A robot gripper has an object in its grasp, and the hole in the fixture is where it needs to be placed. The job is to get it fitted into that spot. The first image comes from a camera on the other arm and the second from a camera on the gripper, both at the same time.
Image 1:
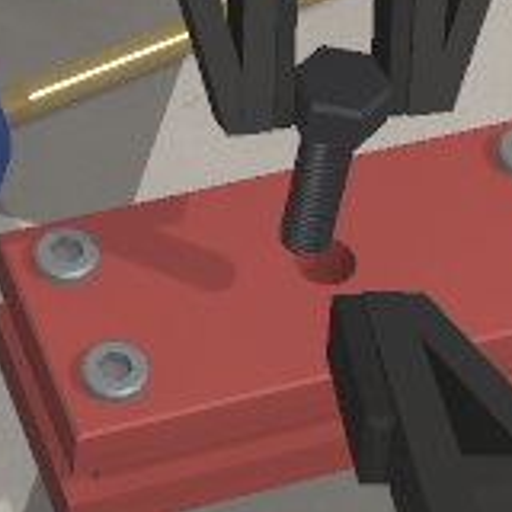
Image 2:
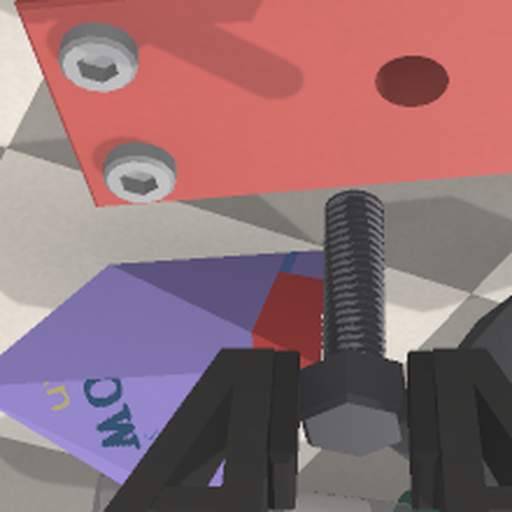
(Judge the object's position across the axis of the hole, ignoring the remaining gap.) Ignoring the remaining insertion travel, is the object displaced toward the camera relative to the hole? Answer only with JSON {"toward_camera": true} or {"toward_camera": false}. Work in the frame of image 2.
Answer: {"toward_camera": false}
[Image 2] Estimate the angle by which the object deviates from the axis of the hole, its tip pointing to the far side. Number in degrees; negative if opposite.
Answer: 0
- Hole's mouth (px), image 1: (325,260)
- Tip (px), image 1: (304,237)
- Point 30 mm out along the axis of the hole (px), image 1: (380,44)
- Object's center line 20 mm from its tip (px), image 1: (340,89)
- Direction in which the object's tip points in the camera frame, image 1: [-0.03, 0.58, 0.81]
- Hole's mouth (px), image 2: (411,81)
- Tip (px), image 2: (354,207)
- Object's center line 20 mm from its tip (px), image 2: (354,414)
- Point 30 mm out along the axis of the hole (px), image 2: (419,385)
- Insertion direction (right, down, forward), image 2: [0.00, -0.84, 0.54]
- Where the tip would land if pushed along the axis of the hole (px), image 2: (354,117)
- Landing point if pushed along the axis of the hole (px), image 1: (289,301)
